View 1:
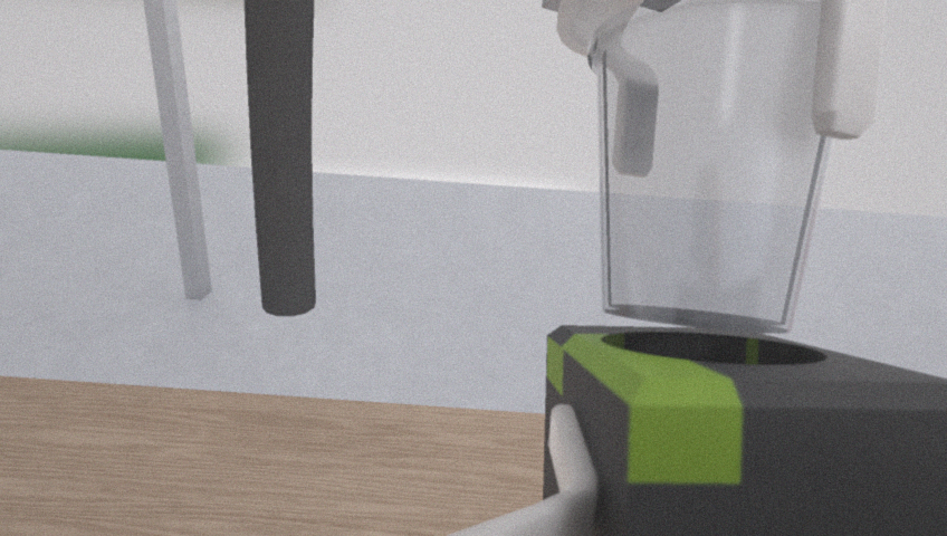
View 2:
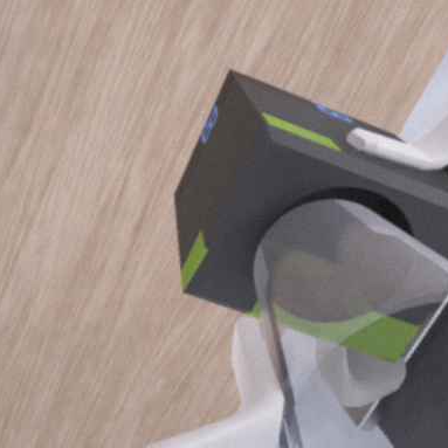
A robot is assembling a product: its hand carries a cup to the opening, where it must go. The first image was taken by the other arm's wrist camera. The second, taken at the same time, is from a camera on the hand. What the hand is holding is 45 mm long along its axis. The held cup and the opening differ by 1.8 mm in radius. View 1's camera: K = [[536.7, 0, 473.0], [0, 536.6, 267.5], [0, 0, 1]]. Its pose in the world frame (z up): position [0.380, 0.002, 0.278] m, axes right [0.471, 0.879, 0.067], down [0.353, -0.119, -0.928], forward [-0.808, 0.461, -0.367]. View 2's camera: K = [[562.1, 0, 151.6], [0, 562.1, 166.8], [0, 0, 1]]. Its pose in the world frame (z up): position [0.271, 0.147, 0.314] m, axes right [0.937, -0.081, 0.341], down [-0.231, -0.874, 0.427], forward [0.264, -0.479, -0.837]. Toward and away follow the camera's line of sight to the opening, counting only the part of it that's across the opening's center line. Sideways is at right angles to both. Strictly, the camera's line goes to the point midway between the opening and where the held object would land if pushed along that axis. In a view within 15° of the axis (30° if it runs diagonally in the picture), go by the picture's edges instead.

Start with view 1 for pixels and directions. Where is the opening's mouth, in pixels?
(705,345)
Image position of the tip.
(691,319)
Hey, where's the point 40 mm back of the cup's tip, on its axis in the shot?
(712,75)
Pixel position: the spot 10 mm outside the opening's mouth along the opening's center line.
(707,281)
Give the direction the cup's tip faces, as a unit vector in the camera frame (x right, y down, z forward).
[-0.08, 1.00, 0.01]
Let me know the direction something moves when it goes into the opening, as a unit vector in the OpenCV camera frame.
[-0.02, 1.00, 0.02]
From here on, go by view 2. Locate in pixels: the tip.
(324,265)
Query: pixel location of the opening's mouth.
(336,258)
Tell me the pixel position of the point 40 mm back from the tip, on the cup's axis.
(418,408)
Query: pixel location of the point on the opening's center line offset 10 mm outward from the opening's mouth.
(352,284)
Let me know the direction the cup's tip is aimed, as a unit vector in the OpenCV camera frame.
[-0.02, -0.31, 0.95]
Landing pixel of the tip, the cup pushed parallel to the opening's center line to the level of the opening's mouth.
(319,256)
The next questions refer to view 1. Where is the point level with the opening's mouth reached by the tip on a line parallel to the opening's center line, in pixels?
(690,341)
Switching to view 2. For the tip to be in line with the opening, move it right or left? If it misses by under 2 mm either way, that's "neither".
Right
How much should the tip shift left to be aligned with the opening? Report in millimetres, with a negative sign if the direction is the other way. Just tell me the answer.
-2.8
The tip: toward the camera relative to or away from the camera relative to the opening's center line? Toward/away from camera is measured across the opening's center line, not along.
Toward
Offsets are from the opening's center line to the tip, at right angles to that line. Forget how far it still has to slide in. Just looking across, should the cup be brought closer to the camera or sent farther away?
farther away
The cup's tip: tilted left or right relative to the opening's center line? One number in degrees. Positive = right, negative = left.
-2.7
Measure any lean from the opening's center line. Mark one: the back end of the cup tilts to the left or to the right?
right
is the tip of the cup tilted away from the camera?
yes
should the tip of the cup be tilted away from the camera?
no
